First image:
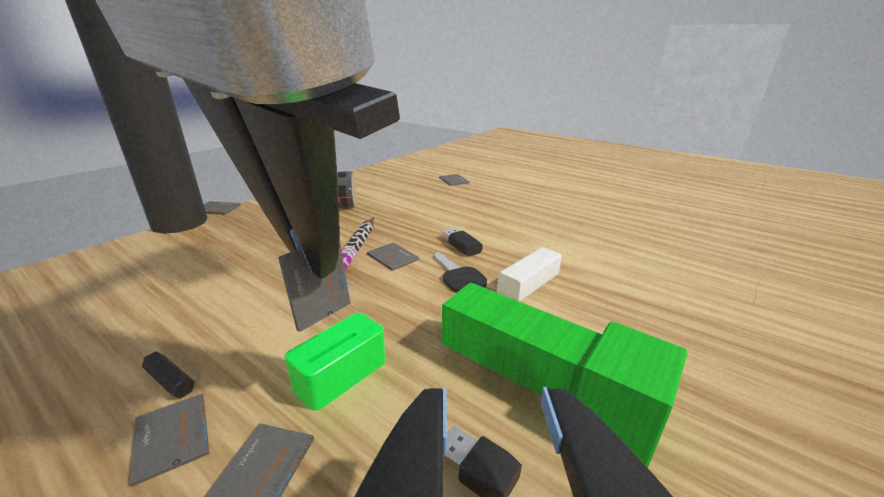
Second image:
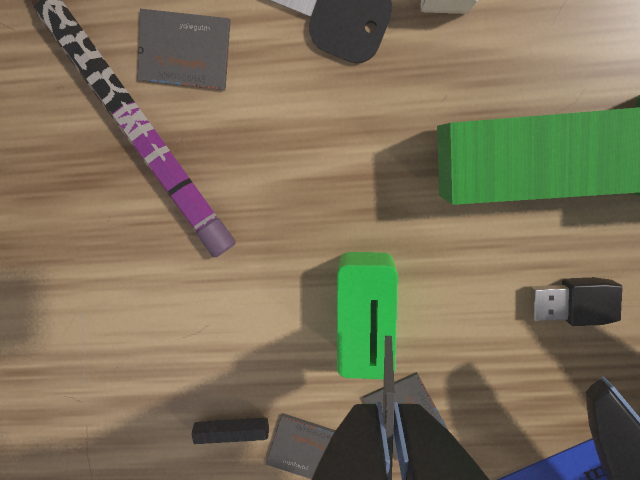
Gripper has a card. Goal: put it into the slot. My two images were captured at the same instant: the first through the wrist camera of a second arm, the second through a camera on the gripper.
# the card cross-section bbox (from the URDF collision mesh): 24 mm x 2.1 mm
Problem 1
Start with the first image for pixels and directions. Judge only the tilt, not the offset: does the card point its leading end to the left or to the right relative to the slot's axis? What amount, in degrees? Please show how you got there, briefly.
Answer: Leading end at (324, 316)
10 mm back along its center line: (320, 295)
If it were straight, that would be at (321, 295)
The difference has a component of 1.1 px to the left
At about 2.69 px/mm, that's 1.1 / 2.69 = 0.4 mm
Its tail end leans asin(0.4 / 10) = 2° that way, so its leading end points to the right
=> right, 2°
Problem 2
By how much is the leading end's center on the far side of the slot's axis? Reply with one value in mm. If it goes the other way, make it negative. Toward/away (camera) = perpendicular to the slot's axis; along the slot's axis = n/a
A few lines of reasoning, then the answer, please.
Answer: The first image: leading end at (324, 316), slot at (333, 346)
The second image: leading end at (387, 371), slot at (373, 333)
Let g be the gap along the axis, d the offset away from the first image's camera, and s the offset to the right in the first image
s ≈ -1.5 mm
In the first image it looks 12.4 mm out along the axis: 0.76 g + 0.64 d = 12.4
In the second image it looks 11.7 mm out along the axis: 0.39 g - 0.52 d - 0.76 s = 11.7
Solving: g = 20.5 mm, d = -4.9 mm
=> -4.9
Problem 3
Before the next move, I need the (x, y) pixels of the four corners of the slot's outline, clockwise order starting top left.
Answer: (307, 360), (353, 332), (357, 334), (310, 363)
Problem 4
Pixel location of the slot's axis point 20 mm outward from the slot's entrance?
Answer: (327, 309)
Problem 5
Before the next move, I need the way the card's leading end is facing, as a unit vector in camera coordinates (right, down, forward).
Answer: [0.04, 0.89, 0.45]
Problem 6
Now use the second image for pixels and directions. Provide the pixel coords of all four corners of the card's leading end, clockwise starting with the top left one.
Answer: (384, 335), (391, 335), (389, 407), (382, 406)
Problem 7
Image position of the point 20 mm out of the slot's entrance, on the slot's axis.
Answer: (375, 359)
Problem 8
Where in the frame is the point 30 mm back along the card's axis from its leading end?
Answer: (388, 433)
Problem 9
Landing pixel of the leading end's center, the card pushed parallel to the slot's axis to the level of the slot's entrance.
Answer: (383, 343)
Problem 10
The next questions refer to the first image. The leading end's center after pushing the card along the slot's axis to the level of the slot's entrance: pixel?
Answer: (330, 355)
